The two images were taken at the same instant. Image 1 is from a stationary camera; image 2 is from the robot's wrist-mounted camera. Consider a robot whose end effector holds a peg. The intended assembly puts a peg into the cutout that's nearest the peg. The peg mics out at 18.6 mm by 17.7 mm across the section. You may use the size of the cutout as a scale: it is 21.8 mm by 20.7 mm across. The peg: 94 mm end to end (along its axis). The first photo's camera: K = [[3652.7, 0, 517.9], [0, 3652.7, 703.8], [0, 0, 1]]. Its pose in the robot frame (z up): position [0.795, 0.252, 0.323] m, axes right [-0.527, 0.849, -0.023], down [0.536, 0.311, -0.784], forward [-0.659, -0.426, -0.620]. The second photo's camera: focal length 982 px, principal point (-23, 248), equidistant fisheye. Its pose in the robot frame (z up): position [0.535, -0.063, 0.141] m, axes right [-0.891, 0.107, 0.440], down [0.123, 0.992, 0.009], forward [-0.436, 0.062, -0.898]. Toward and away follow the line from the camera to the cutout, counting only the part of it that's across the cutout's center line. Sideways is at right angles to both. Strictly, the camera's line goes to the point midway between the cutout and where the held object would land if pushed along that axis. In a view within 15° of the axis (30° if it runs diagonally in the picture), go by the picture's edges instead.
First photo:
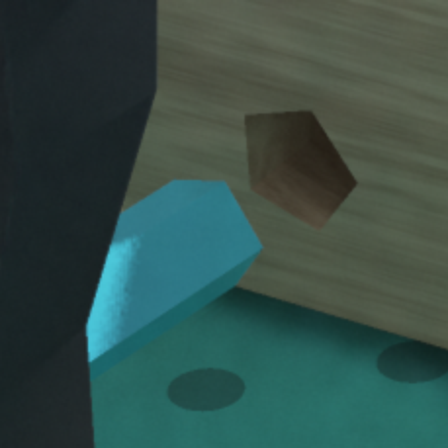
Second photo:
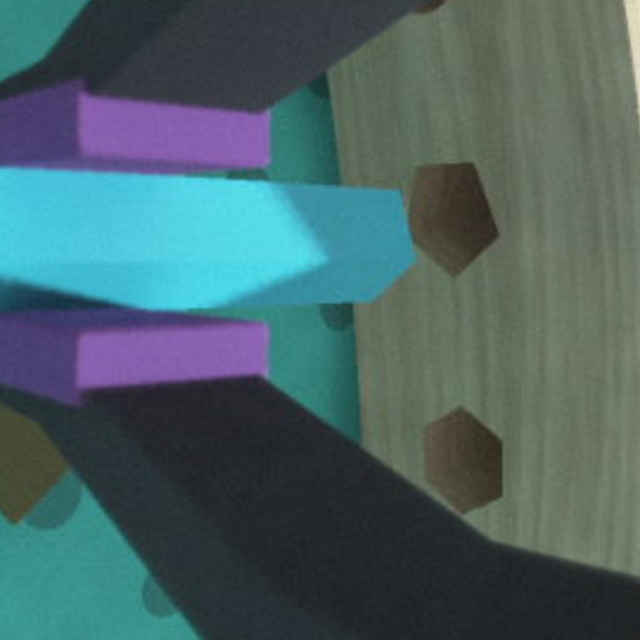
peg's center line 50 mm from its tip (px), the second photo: (114, 237)
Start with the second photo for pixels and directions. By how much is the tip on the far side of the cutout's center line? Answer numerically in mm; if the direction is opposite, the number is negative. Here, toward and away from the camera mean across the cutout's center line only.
-1.5
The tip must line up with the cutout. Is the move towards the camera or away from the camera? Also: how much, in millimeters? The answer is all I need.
away, 1.5 mm
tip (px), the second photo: (372, 240)
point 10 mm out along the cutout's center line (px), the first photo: (261, 194)
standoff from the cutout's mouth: 23.9 mm
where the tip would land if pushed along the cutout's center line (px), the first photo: (300, 158)
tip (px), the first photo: (216, 227)
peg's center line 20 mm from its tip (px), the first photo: (125, 286)
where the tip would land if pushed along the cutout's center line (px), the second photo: (456, 220)
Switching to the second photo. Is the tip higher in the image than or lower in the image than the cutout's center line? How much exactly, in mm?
lower, 1.2 mm
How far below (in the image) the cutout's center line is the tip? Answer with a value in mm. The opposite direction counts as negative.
1.2
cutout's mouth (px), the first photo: (296, 166)
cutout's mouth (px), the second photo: (448, 215)
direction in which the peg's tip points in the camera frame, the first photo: [0.63, -0.51, 0.58]
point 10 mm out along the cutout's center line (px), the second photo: (415, 223)
